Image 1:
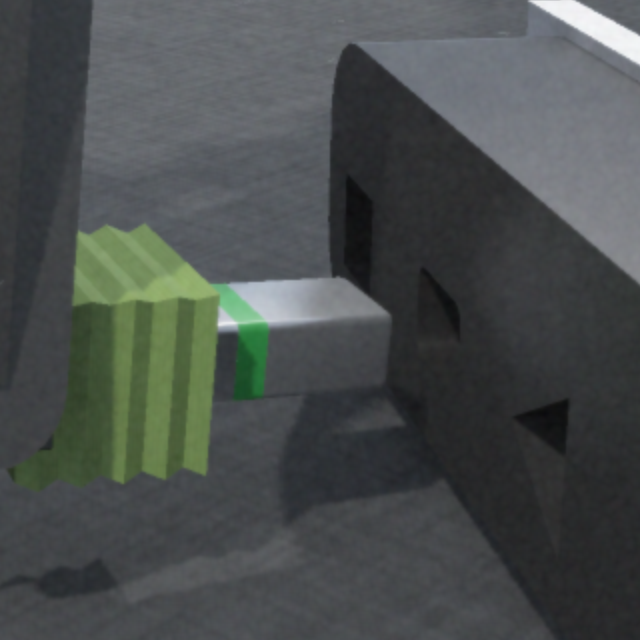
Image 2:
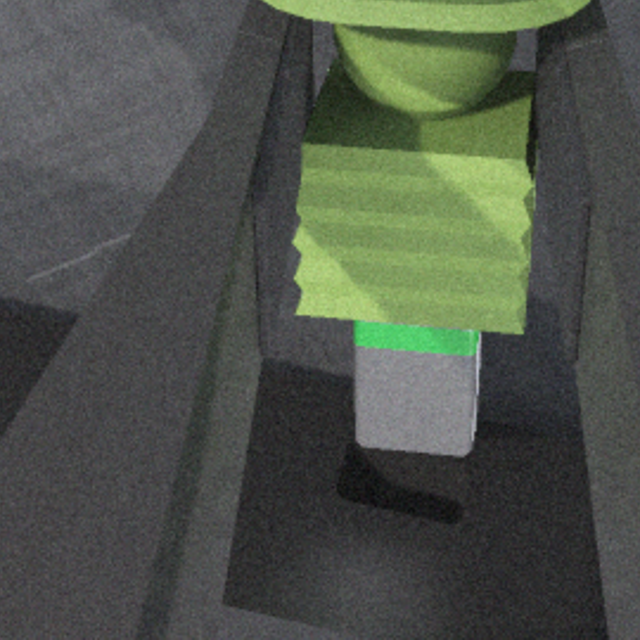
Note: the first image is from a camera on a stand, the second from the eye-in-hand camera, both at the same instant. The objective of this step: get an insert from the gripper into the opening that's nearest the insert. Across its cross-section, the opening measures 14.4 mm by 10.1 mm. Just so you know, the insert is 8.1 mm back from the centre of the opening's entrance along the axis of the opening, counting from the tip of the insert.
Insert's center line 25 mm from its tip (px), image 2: x=420, y=236
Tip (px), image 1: x=363, y=331
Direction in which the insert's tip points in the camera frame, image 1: [0.92, -0.04, 0.39]
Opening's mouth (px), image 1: x=437, y=329
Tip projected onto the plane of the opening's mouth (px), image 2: x=403, y=483
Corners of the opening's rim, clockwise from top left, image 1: x=419, y=262, x=461, y=308, x=456, y=400, x=415, y=348
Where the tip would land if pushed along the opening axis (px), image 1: x=437, y=326
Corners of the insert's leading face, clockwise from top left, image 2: x=368, y=396, x=475, y=406, x=468, y=457, x=357, y=446

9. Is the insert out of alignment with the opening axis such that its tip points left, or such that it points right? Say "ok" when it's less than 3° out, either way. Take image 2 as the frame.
Right

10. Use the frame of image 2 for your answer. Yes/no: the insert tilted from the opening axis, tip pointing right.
Yes

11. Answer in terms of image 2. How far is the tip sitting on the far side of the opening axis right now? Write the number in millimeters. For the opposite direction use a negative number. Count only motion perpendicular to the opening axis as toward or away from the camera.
0
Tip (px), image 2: x=417, y=426
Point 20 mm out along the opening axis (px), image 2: x=438, y=336
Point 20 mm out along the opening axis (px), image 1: x=253, y=342
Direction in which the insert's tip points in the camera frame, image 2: [-0.02, 0.89, 0.46]
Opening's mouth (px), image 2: x=403, y=481

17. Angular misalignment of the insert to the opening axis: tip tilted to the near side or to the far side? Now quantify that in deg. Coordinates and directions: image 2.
4.4° to the far side

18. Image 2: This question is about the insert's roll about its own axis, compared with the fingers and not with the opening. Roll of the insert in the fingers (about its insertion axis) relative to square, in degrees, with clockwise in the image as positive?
6.3°

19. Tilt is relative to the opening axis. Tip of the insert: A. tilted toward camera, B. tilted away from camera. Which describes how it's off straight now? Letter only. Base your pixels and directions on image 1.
B

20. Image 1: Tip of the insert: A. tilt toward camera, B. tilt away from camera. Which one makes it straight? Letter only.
A
